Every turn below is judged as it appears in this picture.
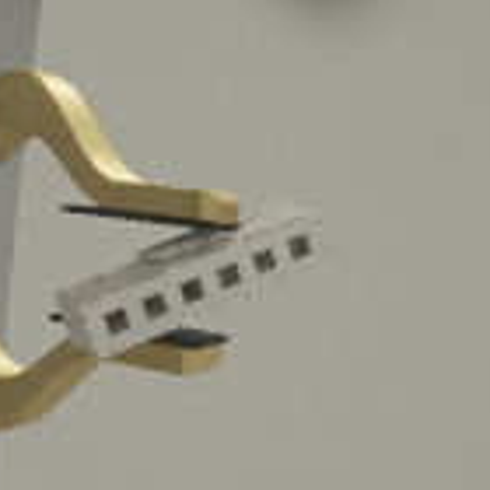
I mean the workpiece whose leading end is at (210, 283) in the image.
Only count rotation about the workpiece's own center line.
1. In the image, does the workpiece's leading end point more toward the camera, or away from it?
Toward
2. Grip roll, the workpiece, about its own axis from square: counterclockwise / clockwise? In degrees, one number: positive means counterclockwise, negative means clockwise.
26
